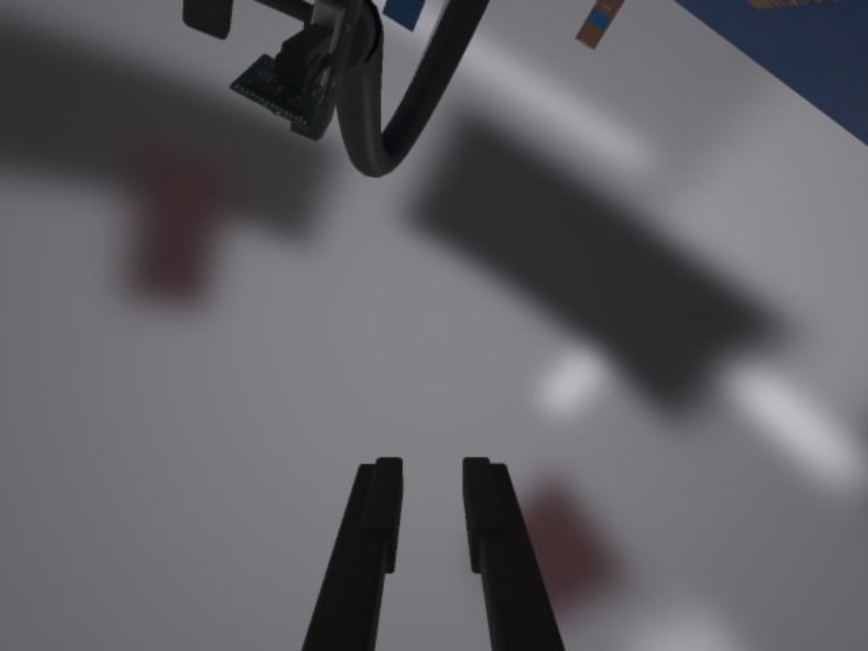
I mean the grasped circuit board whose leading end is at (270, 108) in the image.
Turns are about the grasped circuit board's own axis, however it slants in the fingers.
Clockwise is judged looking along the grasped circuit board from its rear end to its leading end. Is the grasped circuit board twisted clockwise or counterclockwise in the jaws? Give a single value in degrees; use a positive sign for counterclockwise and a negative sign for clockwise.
6.8
